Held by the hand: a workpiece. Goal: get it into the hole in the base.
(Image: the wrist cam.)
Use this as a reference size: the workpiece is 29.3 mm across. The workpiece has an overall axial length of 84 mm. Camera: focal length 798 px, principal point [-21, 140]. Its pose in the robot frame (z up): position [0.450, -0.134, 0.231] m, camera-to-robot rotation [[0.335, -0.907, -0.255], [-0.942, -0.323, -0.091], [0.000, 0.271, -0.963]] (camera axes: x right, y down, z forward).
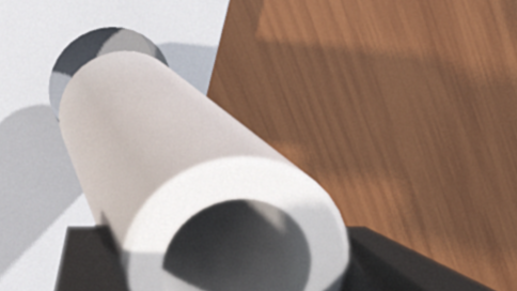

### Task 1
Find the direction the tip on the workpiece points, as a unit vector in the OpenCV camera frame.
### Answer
[0.00, -0.26, 0.96]
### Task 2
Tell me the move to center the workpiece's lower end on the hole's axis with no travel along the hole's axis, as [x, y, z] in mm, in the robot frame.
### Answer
[1.1, -0.7, 0.0]
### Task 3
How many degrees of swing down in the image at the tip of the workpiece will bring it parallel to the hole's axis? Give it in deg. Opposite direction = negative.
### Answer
-0.4
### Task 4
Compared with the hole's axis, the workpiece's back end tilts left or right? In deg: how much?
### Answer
0.1° left
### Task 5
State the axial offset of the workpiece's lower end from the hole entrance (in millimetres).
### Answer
24.8
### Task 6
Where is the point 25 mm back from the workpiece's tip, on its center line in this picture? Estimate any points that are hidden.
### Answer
[143, 143]
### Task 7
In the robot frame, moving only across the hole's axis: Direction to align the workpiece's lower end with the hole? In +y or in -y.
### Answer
-y
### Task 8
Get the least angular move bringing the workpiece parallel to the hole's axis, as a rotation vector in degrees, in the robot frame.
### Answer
[0, 0, 0]
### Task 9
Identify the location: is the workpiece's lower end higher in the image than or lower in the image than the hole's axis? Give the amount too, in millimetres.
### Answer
0.8 mm lower
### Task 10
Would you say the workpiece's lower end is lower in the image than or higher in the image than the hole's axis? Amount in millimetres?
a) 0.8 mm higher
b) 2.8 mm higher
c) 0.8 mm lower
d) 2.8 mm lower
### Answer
c
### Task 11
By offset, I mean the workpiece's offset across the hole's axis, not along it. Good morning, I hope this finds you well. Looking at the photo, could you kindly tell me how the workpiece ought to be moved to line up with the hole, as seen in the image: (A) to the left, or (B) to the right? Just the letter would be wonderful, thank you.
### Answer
B
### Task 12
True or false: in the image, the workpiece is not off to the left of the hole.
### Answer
False
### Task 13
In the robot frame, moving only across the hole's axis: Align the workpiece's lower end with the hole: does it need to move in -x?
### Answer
no
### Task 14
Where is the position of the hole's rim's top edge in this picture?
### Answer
[112, 26]
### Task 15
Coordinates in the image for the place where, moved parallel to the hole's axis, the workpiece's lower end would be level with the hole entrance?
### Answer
[105, 91]
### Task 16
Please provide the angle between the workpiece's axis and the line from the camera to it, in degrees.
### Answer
16.8
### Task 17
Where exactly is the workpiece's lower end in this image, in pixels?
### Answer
[122, 114]
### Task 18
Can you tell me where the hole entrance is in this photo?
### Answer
[110, 88]
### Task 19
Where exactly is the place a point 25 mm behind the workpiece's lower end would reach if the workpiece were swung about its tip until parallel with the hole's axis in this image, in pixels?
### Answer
[144, 144]
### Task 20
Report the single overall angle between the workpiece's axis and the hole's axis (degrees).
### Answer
0.4
